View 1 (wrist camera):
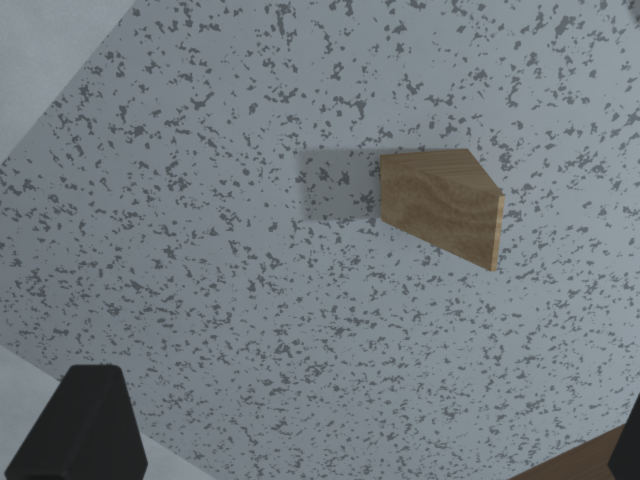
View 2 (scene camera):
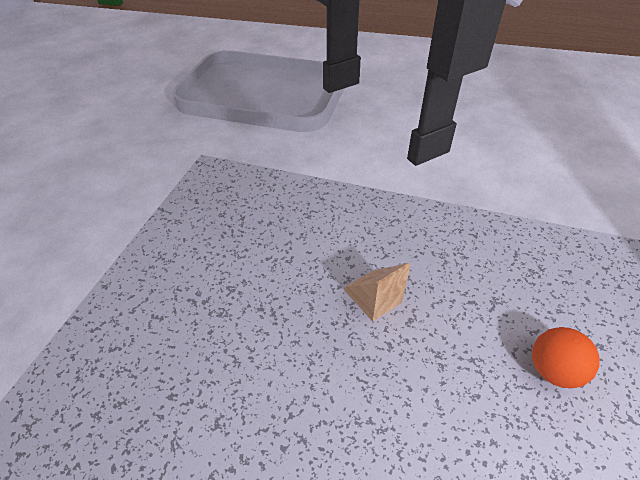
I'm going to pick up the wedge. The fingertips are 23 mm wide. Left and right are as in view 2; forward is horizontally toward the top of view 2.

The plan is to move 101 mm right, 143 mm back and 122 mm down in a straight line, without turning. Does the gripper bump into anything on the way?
No.
